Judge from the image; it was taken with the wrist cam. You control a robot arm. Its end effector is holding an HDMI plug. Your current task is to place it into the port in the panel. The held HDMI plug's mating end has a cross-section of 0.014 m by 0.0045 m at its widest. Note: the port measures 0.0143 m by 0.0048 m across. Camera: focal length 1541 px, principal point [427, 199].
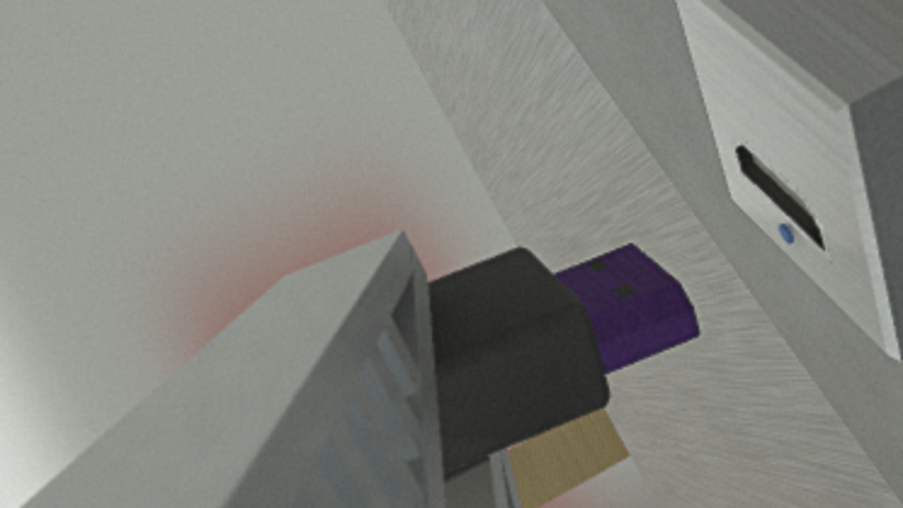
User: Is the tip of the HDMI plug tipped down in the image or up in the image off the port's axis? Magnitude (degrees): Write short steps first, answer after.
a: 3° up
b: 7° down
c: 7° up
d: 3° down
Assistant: Tip at [661, 282]
20 mm back along its center line: [448, 368]
If it were straight, that would be at [458, 394]
The difference has a component of 27.3 px up in the image
At about 11.88 px/mm, that's 27.3 / 11.88 = 2.3 mm
Its rear end leans asin(2.3 / 20) = 7° that way, so its tip points down in the image
Final answer: b
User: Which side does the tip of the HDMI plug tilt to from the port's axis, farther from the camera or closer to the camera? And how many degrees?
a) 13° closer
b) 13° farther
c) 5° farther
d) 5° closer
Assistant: c
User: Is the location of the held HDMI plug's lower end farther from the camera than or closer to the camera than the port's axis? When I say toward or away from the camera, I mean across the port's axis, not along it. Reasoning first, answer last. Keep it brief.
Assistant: Tip at [661, 282], port at [777, 190]
Gap along the axis ≈ 13.5 mm
Pushed straight in, it lands at [796, 209]
Its miss has a component of 6.9 px closer to the camera
Scale that way ≈ 3.32 px/mm
Offset = 6.9 / 3.32 = 2.1 mm
Final answer: closer
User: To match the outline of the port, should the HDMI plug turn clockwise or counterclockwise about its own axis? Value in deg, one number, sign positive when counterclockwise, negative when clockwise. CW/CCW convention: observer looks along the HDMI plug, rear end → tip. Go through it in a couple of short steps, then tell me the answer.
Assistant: Across its tip, its midline runs from [656, 260] to [667, 305]
Matched to the port, that would run from [659, 263] to [664, 302]
So it's rolled about 15° counterclockwise
Final answer: -15
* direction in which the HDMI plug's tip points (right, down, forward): [0.92, -0.35, 0.15]
